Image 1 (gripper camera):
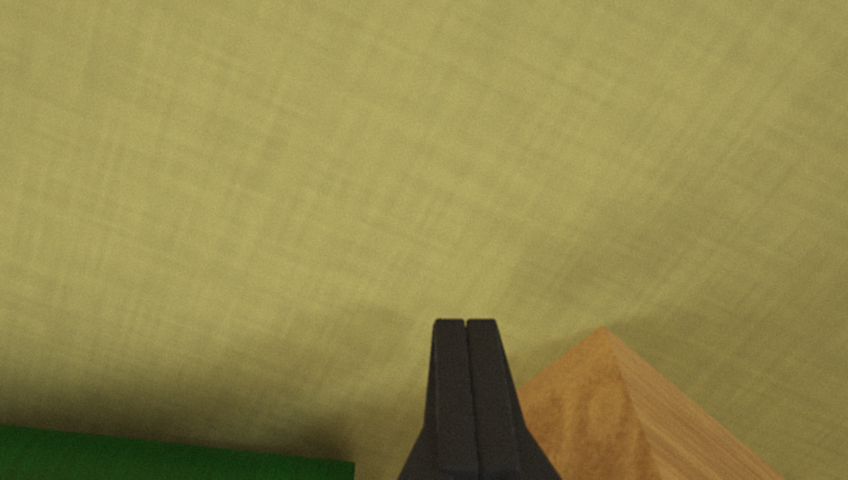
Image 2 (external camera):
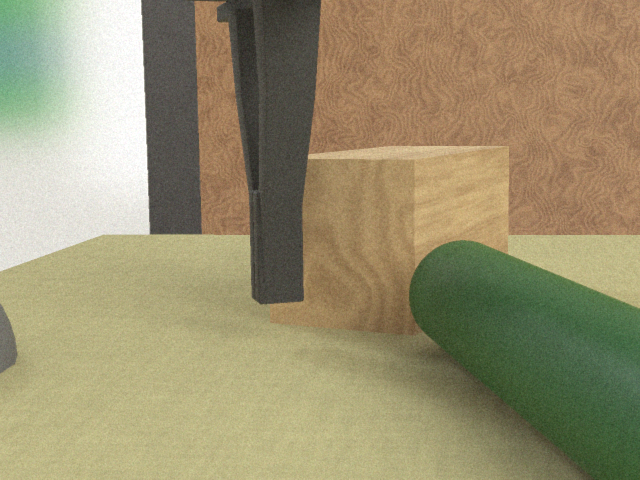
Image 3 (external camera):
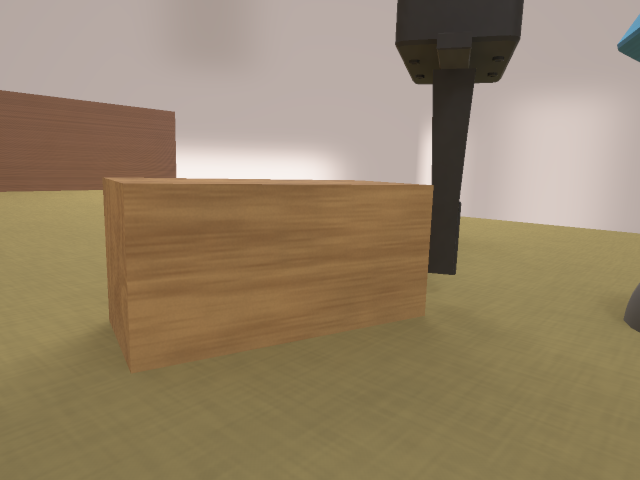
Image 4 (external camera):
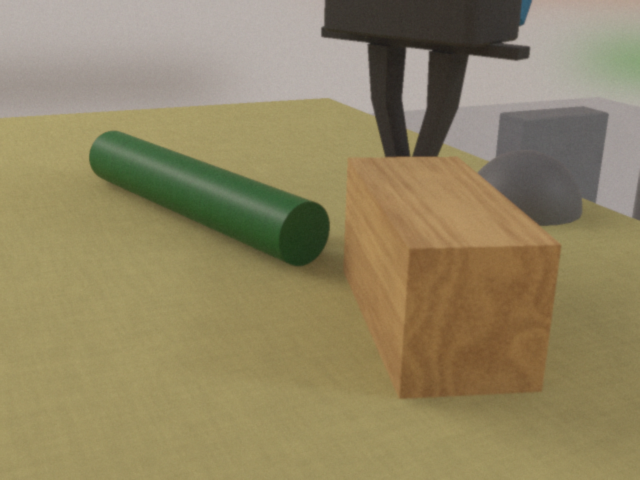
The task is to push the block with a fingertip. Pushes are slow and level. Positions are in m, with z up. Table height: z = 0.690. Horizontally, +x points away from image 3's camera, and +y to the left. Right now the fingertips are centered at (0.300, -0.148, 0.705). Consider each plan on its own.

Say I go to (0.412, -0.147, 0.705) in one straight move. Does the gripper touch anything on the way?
Yes.

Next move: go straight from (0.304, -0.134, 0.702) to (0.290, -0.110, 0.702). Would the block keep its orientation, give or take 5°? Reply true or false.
true

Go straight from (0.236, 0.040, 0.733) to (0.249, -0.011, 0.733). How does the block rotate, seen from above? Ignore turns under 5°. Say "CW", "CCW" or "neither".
neither

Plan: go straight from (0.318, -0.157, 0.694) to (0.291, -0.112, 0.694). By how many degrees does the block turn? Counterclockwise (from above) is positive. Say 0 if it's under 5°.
0

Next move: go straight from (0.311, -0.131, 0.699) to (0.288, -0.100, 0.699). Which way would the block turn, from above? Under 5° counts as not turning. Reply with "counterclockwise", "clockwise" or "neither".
neither

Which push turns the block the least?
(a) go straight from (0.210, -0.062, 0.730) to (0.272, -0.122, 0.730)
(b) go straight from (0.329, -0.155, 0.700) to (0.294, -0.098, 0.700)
(b)

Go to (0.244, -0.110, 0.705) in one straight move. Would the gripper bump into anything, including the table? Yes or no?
Yes
